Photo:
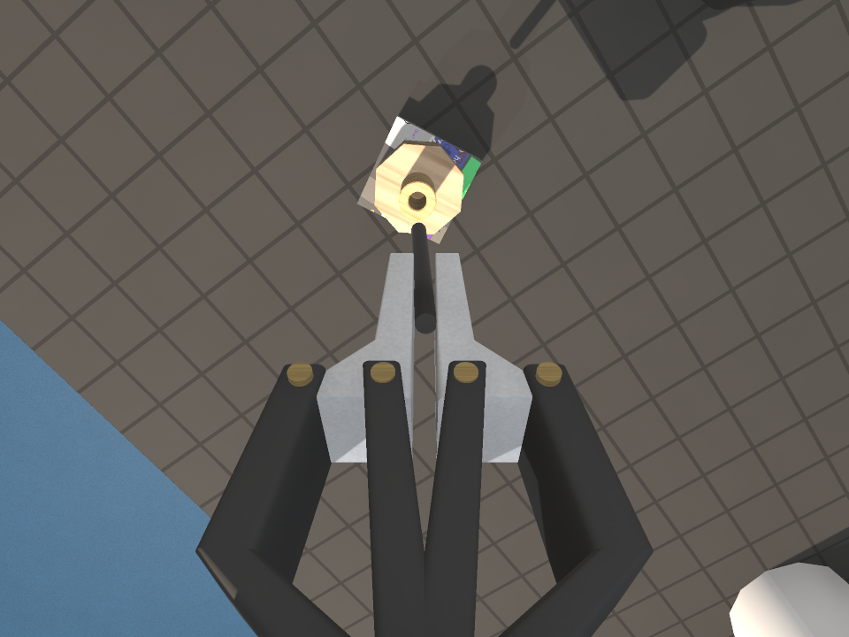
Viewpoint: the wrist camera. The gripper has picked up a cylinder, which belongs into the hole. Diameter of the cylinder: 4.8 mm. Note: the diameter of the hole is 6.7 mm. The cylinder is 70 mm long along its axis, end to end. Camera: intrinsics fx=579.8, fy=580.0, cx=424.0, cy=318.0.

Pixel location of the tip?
(418, 229)

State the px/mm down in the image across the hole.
2.7

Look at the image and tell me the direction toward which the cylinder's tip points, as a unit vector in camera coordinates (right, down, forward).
[-0.03, -0.42, 0.91]

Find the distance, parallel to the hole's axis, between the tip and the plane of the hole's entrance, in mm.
Hard to tell from nearly end-on: about 24 to 46 mm. A side view would help.

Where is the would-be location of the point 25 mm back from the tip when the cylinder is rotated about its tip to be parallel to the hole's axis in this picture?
(418, 248)

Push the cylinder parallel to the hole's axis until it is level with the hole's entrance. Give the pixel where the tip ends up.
(418, 212)

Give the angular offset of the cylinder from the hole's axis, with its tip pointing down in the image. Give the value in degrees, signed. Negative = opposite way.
-4

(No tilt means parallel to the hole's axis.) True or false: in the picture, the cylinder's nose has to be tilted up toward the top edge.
False

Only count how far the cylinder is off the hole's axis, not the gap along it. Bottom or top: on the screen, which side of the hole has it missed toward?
bottom

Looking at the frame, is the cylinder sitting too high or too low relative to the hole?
Too low

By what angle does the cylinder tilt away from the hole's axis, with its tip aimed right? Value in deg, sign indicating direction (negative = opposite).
-1
